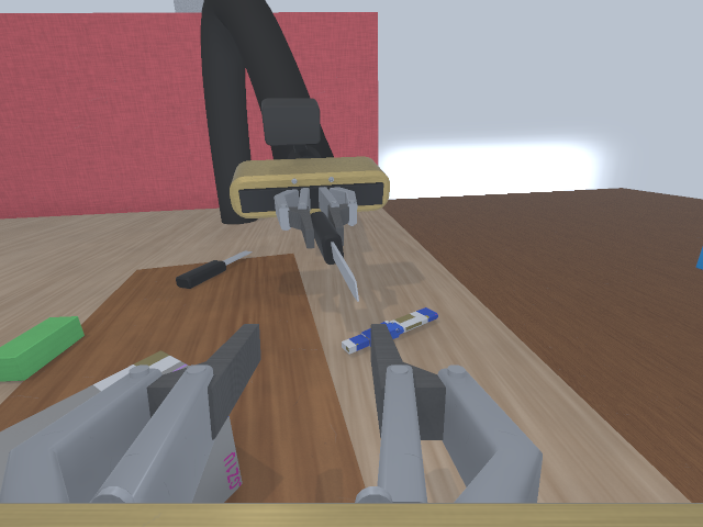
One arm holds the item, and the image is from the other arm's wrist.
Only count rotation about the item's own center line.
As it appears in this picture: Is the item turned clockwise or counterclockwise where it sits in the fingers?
counterclockwise
